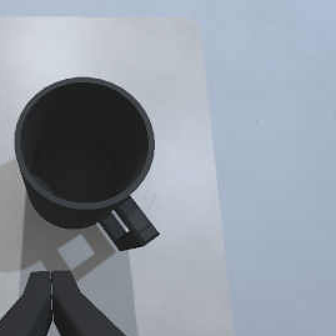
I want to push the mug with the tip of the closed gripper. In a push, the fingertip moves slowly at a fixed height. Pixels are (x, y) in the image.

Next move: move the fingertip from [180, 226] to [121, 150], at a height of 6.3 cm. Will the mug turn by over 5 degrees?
Yes
